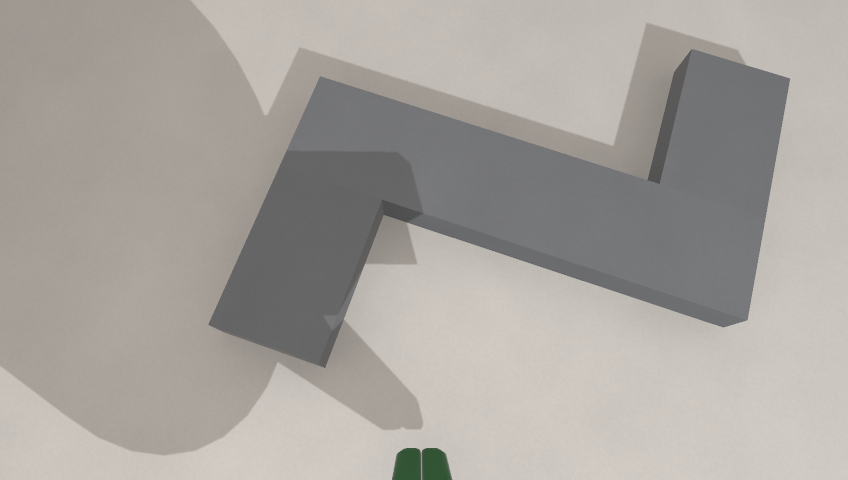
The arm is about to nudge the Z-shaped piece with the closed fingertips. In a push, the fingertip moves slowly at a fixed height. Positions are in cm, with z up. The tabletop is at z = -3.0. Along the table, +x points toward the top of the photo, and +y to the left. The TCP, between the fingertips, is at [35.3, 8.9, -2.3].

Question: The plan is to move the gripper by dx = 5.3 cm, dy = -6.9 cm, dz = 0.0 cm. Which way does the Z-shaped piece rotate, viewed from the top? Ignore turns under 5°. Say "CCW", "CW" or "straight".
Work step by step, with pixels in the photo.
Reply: The push goes from [421, 455] to [685, 237].
In the photo, it goes mostly right.
The center of mass is at [518, 199].
The push's line passes below the center of mass.
Pushing right, below the center of mass, turns it counterclockwise.
Answer: CCW

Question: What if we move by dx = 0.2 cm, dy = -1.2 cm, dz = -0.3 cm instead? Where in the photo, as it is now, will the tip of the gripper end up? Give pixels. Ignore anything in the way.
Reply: [472, 447]

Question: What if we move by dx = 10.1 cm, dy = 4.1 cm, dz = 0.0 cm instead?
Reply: [273, 69]
